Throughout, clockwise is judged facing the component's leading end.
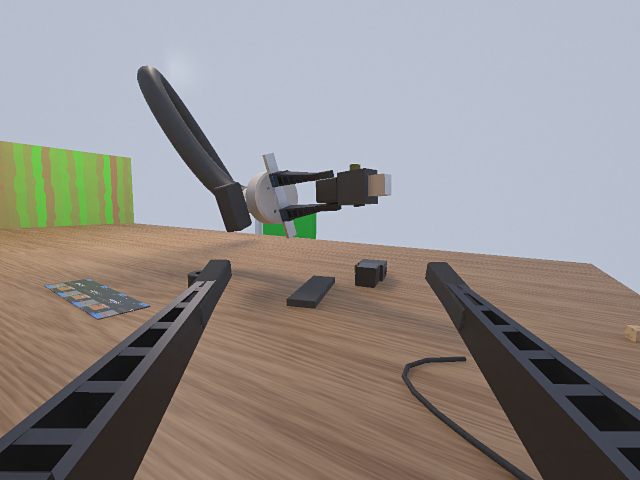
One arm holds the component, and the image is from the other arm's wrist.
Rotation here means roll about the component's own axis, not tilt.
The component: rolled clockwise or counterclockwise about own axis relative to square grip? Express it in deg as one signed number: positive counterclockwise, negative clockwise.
-18
